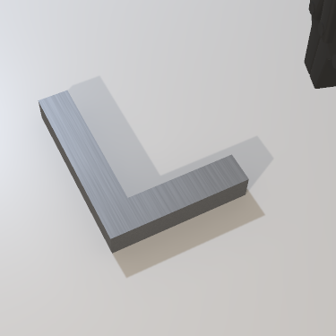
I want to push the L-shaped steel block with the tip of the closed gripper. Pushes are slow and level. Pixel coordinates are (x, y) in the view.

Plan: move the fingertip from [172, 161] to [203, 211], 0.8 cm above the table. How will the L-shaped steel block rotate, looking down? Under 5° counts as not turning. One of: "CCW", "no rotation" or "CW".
CW
